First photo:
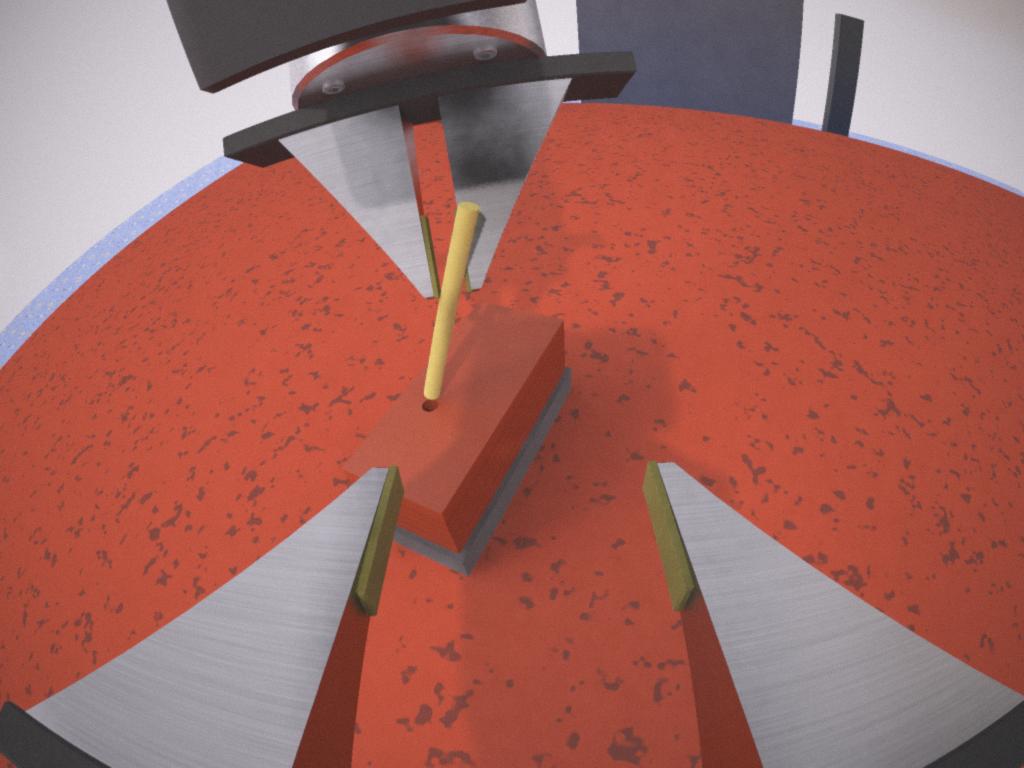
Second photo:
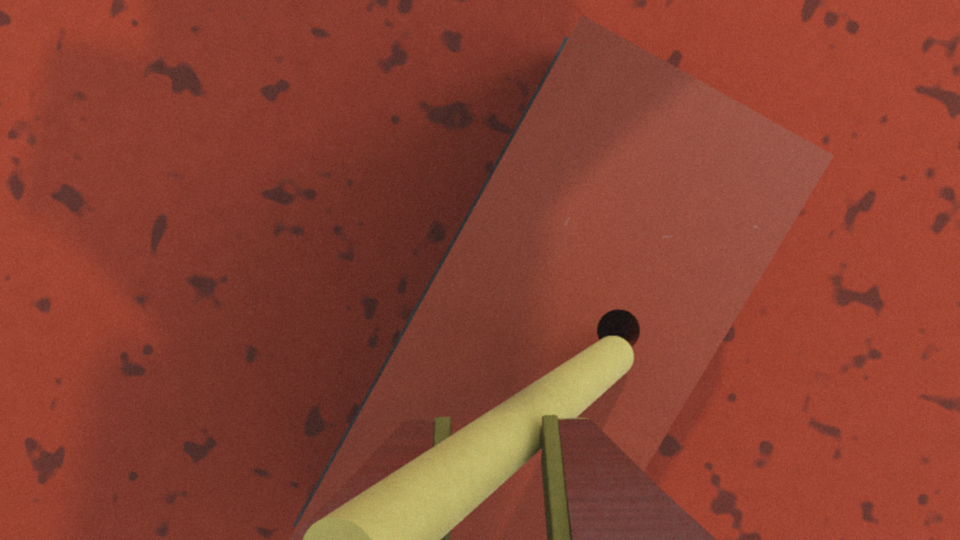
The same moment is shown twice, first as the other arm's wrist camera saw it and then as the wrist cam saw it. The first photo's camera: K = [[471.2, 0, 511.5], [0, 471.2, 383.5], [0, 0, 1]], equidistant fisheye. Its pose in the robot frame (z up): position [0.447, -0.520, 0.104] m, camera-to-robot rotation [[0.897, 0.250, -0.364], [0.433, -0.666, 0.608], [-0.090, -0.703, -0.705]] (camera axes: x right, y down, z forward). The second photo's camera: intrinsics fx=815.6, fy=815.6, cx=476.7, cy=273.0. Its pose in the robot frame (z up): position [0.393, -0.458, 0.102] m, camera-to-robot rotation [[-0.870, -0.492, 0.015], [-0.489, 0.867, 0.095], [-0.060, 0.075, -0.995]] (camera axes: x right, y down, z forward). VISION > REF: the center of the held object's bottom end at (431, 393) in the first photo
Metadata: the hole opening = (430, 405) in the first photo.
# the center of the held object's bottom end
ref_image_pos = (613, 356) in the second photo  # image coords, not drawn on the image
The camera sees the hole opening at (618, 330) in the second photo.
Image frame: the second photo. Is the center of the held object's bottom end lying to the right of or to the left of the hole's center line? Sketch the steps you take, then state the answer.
Tip at (613, 356), hole at (618, 330)
Gap along the axis ≈ 2.0 mm
Pushed straight in, it lands at (611, 353)
Its miss has a component of 6.7 px left
Scale that way ≈ 8.42 px/mm
Offset = 6.7 / 8.42 = 0.8 mm
Answer: left

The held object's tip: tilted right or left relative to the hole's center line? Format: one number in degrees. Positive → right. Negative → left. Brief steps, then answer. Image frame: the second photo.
Tip at (613, 356)
50 mm back along its center line: (424, 499)
If it were straight, that would be at (707, 511)
The difference has a component of 280.4 px left
At about 17.1 px/mm, that's 280.4 / 17.1 = 16.4 mm
Its tail end leans asin(16.4 / 50) = 19° that way, so its tip points right
Answer: 19

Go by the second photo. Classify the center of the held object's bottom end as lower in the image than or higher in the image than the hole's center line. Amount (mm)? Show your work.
Tip at (613, 356), hole at (618, 330)
Gap along the axis ≈ 2.0 mm
Pushed straight in, it lands at (611, 353)
Its miss has a component of 22.6 px toward the bottom of the picture
Scale that way ≈ 8.27 px/mm
Offset = 22.6 / 8.27 = 2.7 mm
Answer: 2.7 mm lower

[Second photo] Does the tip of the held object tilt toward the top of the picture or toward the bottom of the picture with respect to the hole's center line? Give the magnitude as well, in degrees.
1° up
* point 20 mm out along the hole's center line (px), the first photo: (414, 354)
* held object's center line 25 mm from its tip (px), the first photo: (443, 327)
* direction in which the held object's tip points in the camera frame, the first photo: [-0.24, 0.71, 0.66]
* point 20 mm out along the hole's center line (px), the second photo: (642, 360)
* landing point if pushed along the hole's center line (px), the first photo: (433, 398)
